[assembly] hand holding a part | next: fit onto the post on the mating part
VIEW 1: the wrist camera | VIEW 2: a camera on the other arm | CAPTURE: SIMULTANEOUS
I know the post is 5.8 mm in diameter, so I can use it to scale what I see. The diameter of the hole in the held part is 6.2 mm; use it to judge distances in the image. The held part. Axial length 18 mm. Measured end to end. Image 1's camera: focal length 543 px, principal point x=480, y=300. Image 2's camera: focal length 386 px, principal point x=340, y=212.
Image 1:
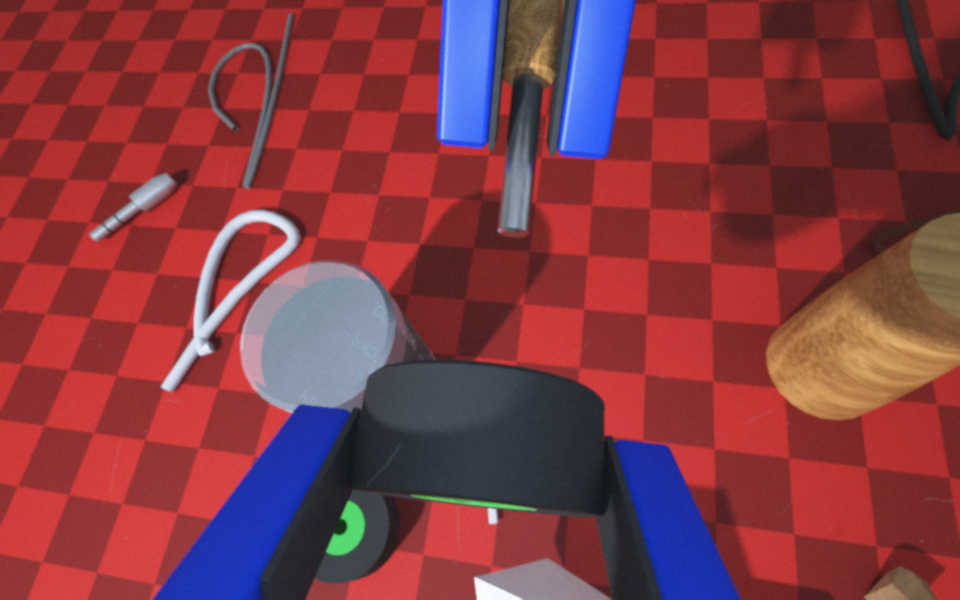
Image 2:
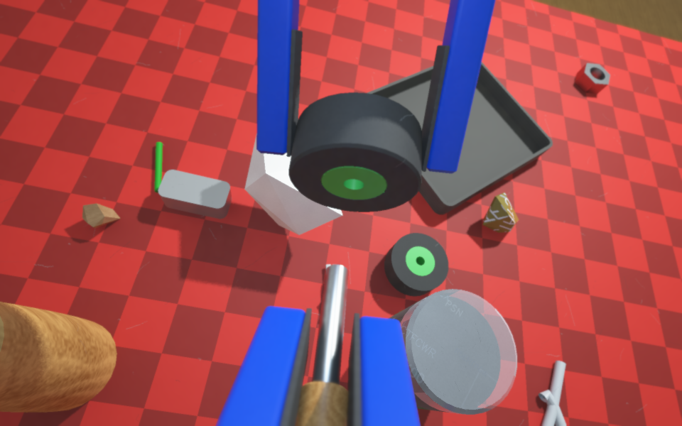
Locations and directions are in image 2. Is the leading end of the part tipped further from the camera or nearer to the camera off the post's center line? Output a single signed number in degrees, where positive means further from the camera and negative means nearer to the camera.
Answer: 16.5
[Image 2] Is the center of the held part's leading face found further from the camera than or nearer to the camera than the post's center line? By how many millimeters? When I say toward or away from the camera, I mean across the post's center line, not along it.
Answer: 3.2 mm nearer
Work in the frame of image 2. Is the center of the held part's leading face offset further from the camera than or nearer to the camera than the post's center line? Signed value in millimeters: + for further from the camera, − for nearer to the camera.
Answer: -3.2
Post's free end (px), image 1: x=513, y=234
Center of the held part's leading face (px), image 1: x=485, y=392
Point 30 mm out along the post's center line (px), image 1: x=497, y=400
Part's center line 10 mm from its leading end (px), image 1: x=478, y=452
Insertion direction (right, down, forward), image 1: [0.10, -0.99, 0.10]
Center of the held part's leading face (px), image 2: x=353, y=184
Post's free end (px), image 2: x=337, y=269
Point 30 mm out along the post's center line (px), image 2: x=346, y=188
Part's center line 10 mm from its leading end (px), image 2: x=356, y=156
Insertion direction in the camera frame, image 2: [-0.08, 0.74, -0.66]
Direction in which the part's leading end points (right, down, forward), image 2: [-0.10, 0.90, -0.42]
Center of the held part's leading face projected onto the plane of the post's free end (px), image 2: x=347, y=263
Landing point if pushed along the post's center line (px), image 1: x=501, y=229
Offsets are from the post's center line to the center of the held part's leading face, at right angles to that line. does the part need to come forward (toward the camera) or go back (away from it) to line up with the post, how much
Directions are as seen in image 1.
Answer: back, 3.2 mm
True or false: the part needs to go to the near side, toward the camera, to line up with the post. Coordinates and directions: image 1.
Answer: False
